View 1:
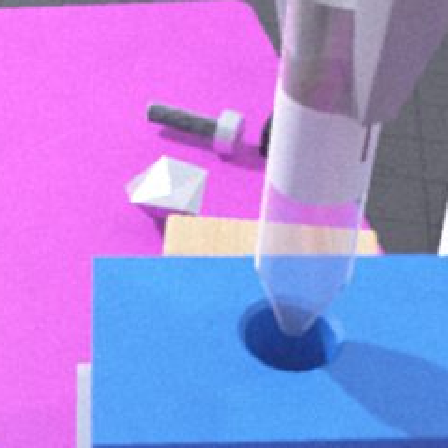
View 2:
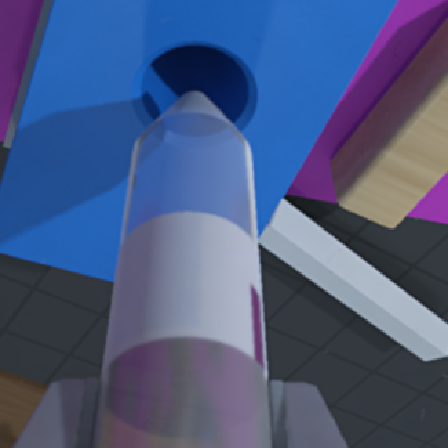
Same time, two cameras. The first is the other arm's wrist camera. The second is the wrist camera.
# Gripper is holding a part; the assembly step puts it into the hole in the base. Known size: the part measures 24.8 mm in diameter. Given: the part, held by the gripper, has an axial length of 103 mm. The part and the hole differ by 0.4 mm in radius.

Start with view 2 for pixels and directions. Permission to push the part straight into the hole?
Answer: Yes. It's lined up and straight, so push it straight in.
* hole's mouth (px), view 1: [291, 332]
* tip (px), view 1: [293, 327]
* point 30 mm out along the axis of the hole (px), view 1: [305, 248]
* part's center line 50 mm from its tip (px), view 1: [317, 180]
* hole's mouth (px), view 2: [194, 97]
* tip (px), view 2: [194, 102]
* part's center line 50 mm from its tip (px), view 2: [189, 258]
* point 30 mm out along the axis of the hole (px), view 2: [191, 179]
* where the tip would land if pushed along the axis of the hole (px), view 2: [194, 98]
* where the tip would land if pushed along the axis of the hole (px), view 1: [292, 332]
